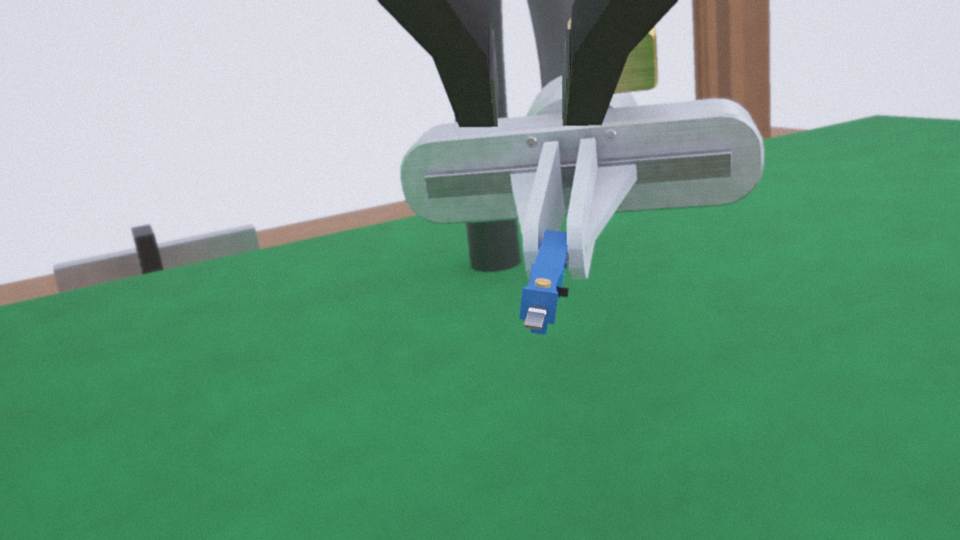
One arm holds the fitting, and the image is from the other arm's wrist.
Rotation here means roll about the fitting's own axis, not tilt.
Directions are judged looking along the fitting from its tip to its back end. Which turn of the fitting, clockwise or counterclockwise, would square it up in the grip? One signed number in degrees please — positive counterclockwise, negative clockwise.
12
